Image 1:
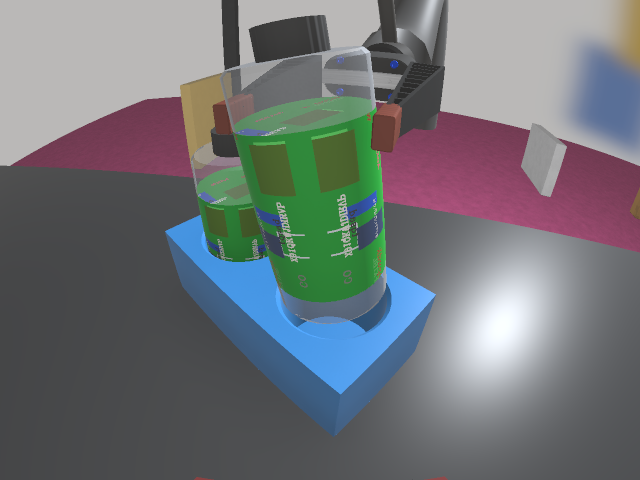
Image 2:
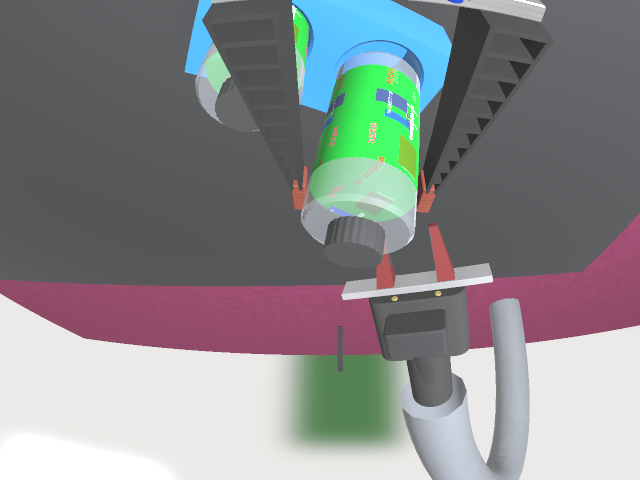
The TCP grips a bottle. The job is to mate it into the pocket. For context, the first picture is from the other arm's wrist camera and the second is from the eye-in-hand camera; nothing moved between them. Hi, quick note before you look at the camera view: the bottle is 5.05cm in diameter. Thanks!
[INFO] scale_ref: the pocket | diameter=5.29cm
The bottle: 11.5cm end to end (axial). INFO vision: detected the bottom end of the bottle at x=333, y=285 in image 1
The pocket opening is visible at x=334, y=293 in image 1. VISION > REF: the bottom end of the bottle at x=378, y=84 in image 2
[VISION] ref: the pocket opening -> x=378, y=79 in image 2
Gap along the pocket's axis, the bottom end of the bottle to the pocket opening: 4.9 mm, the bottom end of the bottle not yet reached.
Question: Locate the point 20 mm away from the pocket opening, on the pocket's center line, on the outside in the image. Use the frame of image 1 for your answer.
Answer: x=336, y=261
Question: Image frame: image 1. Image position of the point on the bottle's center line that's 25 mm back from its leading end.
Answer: x=326, y=243
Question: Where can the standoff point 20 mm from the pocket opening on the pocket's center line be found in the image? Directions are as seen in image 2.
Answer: x=381, y=99
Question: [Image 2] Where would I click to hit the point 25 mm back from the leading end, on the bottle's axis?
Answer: x=374, y=110
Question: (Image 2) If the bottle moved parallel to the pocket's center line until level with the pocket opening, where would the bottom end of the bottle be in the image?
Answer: x=377, y=79
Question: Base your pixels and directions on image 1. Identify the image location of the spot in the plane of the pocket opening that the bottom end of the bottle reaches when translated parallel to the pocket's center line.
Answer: x=332, y=293
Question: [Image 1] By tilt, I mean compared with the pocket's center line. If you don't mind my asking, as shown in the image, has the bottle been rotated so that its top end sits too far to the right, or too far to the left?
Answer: Its top end sits 9.6° too far to the left.
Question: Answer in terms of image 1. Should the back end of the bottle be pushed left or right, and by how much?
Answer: Right, 9.6°
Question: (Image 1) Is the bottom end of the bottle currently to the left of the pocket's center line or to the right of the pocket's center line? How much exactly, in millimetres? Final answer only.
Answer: Left, 0.5 mm
